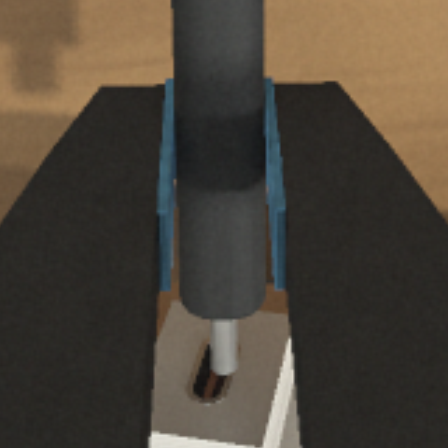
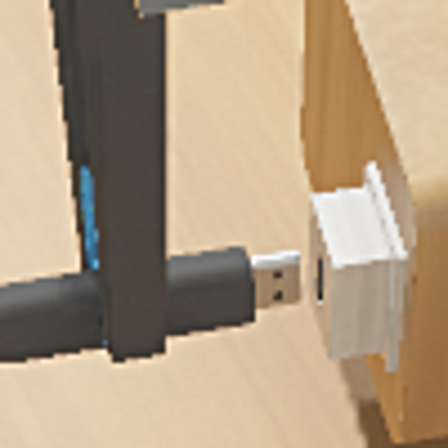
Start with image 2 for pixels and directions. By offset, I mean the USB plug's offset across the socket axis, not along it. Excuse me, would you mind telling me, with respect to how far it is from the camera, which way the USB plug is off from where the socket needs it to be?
Too far from the camera
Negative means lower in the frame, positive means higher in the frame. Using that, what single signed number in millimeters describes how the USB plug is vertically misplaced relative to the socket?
+1 mm
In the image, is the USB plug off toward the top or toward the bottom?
Top
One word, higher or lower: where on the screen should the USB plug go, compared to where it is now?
lower
